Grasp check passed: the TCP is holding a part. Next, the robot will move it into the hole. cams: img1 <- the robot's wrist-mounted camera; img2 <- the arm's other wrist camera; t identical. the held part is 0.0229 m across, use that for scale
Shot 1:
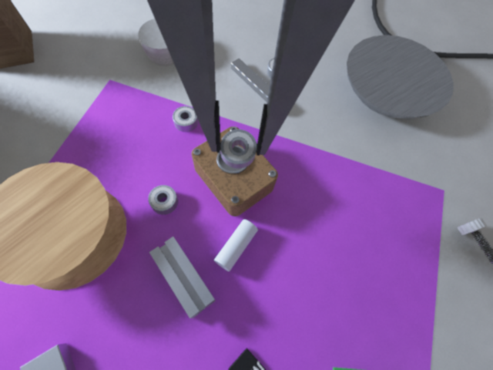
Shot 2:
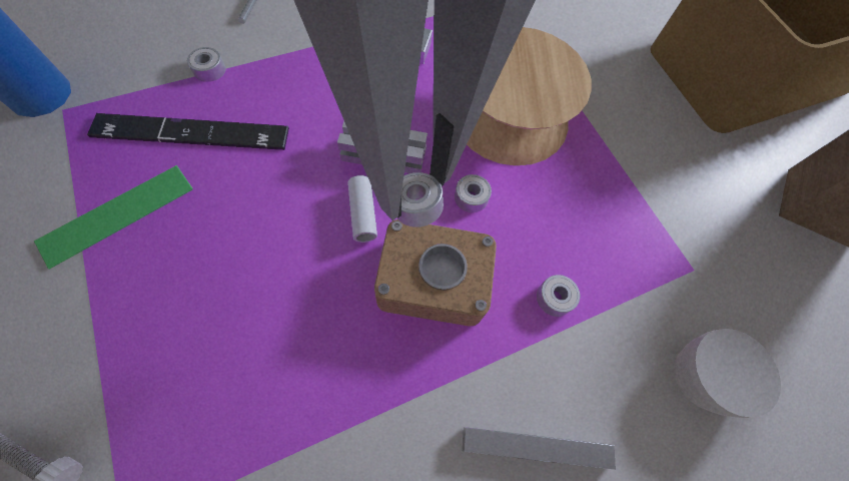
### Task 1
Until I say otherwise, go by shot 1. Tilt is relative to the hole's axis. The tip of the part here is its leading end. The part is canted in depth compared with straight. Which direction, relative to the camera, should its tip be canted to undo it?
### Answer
Toward the camera
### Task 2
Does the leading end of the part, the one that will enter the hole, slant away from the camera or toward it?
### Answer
away
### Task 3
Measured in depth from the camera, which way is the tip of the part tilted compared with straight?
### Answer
Away from the camera
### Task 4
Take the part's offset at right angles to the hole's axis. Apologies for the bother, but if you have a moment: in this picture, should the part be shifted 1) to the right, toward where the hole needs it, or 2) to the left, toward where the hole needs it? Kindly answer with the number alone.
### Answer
2
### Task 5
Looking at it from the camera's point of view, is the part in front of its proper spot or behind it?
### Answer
front
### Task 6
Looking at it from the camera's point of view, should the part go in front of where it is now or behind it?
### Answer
behind
